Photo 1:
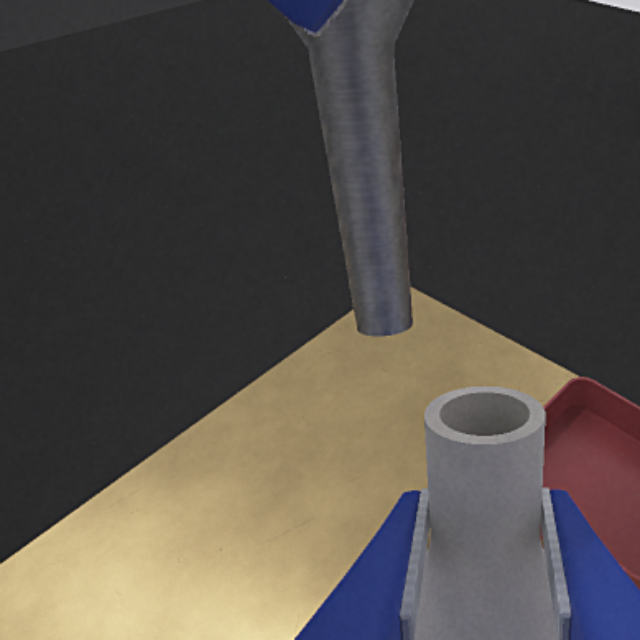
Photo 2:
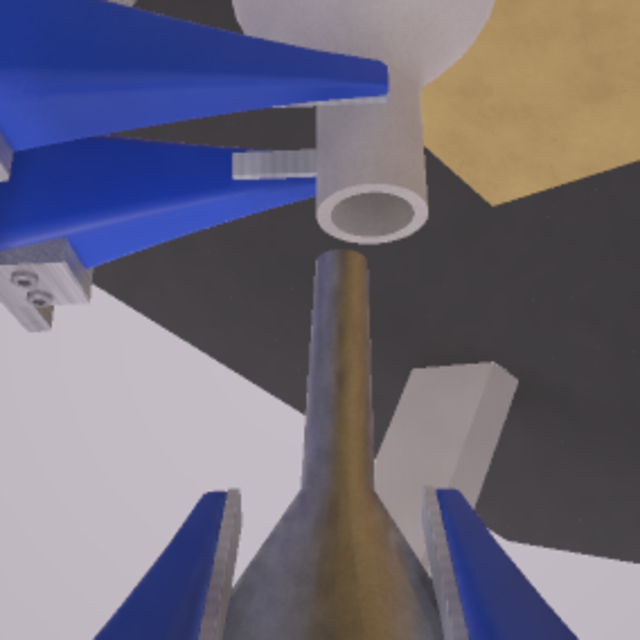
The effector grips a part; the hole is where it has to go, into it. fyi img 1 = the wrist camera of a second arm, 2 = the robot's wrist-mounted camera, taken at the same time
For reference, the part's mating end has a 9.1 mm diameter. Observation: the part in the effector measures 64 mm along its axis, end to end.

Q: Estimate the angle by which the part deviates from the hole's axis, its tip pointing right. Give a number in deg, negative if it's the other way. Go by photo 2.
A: 1.8
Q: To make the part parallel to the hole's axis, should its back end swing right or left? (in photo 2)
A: right
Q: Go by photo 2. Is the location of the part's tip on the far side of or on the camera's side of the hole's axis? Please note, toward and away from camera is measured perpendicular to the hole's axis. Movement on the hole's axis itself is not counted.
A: camera's side
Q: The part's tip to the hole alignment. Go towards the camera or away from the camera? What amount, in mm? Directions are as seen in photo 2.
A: 13.3 mm away
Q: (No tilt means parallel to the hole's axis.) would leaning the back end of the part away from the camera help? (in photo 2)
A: yes
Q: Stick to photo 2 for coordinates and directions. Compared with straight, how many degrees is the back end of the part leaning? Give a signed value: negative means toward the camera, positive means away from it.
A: -2.2°
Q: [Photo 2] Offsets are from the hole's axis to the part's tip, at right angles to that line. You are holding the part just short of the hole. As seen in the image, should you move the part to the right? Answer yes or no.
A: Yes
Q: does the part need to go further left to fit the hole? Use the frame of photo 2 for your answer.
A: no
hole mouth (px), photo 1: x=484, y=412
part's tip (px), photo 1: x=385, y=325
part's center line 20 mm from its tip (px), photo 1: x=365, y=167
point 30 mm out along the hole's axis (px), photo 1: x=483, y=211
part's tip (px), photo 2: x=341, y=263
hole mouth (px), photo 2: x=372, y=215
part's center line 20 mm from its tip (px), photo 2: x=339, y=395
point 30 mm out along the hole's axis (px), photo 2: x=379, y=387
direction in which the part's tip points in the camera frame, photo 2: [0.02, -0.89, 0.45]
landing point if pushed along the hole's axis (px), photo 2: x=339, y=169
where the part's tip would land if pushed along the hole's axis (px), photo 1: x=393, y=431
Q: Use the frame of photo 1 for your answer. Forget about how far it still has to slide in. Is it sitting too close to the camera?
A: Yes
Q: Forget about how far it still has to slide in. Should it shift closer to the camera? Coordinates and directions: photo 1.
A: No
